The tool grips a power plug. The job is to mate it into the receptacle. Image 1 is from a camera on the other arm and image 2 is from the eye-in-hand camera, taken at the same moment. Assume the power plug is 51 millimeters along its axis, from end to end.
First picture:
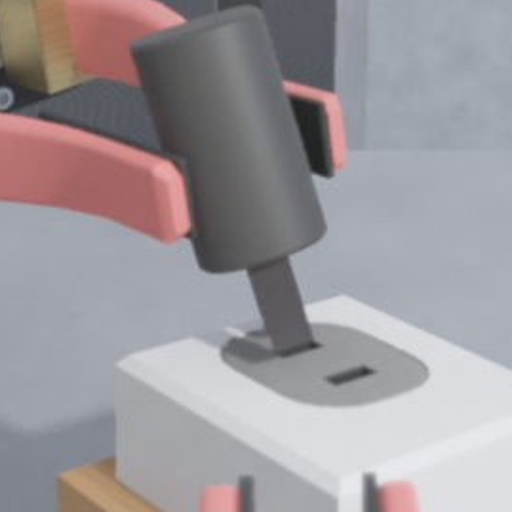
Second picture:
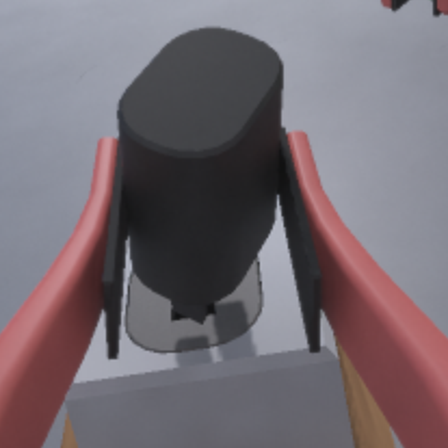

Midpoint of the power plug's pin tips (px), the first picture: (289, 337)
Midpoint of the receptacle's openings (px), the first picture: (323, 361)
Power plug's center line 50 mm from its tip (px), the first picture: (193, 30)
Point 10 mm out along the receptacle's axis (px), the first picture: (324, 301)
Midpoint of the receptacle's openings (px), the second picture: (193, 288)
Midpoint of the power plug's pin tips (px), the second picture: (205, 288)
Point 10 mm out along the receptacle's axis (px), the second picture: (183, 244)
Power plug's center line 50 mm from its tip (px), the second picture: (202, 88)
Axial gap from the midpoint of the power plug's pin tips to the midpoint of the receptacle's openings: 3.2 mm
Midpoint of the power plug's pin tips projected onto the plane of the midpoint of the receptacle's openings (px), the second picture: (208, 302)
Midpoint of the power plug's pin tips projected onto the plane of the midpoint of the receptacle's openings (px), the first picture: (289, 356)

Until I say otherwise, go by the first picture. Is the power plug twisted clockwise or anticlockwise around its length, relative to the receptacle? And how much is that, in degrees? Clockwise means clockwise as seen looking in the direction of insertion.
Clockwise, 31°

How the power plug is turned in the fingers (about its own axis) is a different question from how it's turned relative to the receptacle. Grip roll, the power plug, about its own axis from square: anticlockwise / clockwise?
Clockwise

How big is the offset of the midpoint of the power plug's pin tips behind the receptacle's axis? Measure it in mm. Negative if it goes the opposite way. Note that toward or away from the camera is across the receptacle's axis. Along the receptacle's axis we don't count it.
1.7

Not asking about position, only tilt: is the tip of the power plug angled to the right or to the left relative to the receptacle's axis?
Right

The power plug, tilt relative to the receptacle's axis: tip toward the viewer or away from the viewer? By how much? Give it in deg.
Toward, 7°

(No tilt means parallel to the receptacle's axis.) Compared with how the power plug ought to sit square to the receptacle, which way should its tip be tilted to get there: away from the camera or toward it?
Away from the camera

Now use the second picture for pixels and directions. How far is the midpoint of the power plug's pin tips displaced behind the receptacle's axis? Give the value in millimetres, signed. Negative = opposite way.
-5.0

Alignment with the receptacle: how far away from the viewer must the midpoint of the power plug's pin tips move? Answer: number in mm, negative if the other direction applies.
5.0
